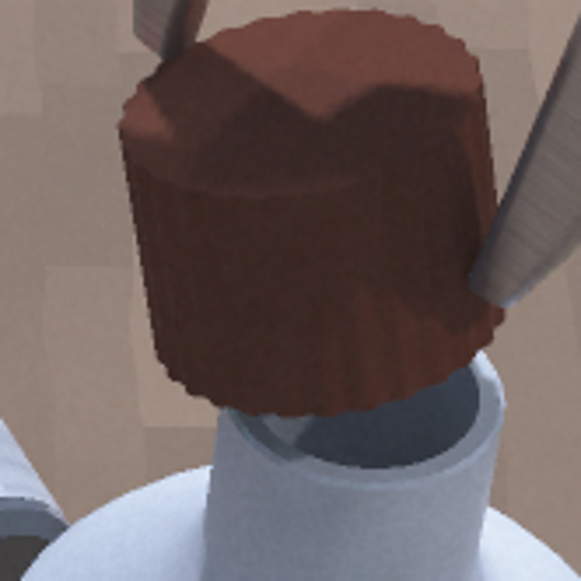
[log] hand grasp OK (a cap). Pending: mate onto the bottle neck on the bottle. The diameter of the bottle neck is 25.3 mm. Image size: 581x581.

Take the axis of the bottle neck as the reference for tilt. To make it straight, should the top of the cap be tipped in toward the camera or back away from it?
It should be tipped 7 degrees in toward the camera.

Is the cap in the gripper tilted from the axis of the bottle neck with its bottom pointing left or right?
Right
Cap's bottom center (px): (329, 318)
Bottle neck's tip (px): (363, 389)
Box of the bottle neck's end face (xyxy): [228, 300, 499, 482]
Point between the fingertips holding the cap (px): (328, 160)
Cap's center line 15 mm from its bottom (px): (309, 175)
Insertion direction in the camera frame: [0.03, 0.67, 0.74]
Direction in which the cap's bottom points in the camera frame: [0.24, 0.77, 0.59]
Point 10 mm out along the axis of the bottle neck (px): (377, 307)
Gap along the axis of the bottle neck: 8.2 mm
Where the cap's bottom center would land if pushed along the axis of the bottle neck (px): (318, 385)
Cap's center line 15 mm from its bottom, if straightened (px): (349, 189)
